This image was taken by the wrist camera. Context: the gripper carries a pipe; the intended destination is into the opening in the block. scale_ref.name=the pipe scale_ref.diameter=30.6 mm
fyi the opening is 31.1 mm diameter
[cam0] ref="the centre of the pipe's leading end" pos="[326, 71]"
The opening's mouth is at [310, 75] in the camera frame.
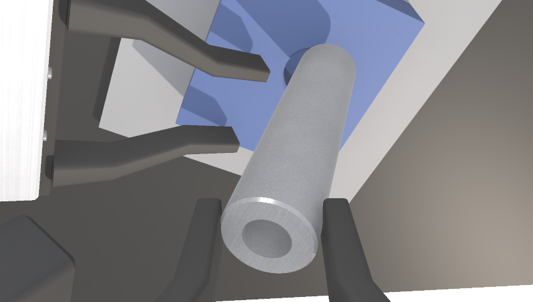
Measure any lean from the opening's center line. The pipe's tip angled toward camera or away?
away
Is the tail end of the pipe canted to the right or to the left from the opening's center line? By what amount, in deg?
Left, 13.0 deg
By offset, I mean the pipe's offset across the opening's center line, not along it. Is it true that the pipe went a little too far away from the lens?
No
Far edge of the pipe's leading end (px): [330, 97]
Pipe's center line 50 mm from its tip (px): [310, 116]
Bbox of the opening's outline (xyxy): [283, 49, 338, 99]
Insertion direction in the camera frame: [0.01, -0.59, 0.81]
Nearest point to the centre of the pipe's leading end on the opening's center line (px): [312, 86]
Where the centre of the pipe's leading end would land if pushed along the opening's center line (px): [324, 61]
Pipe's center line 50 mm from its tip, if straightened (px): [338, 122]
